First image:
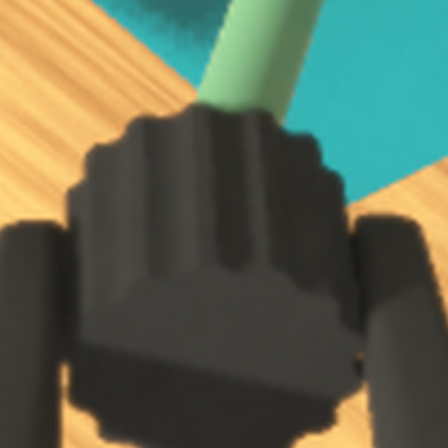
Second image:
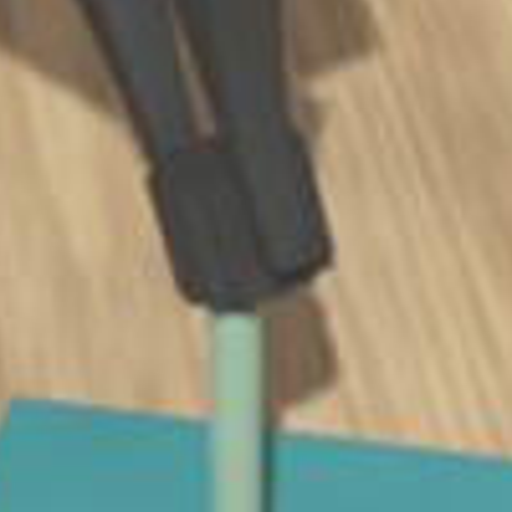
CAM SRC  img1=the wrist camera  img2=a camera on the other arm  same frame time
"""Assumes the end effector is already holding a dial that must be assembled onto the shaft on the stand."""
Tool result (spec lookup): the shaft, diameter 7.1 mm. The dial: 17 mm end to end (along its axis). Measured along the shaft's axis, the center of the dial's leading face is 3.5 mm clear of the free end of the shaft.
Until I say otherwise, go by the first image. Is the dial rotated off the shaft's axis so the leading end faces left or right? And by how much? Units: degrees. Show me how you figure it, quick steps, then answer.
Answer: Leading end at (205, 209)
10 mm back along its center line: (210, 302)
If it were straight, that would be at (170, 309)
The difference has a component of 35.3 px right
At about 13.58 px/mm, that's 35.3 / 13.58 = 2.6 mm
Its back end leans asin(2.6 / 10) = 15° that way, so its leading end points left
=> 15° left
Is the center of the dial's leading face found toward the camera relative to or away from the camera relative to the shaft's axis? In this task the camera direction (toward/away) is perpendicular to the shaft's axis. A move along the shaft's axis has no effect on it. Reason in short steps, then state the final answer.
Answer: The first image: leading end at (205, 209), shaft at (226, 149)
The second image: leading end at (258, 274), shaft at (233, 300)
Let g be the gap along the axis, d the offset away from the first image's camera, and s the offset to the right in the first image
s ≈ 0.0 mm
In the first image it looks 4.9 mm out along the axis: 0.76 g + 0.65 d = 4.9
In the second image it looks 3.3 mm across the axis (right is positive): 0.96 d - 0.28 s = 3.3
Solving: g = 3.5 mm, d = 3.4 mm
=> away
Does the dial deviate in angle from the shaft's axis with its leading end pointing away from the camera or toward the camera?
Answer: away
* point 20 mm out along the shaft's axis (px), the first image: (154, 353)
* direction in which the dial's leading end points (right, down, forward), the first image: [-0.03, -0.70, 0.71]
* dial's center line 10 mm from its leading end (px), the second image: (238, 205)
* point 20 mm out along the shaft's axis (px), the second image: (230, 170)
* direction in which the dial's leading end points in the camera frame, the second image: [0.21, 0.88, 0.43]
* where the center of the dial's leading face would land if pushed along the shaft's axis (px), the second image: (258, 295)
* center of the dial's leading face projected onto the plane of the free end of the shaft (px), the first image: (217, 176)
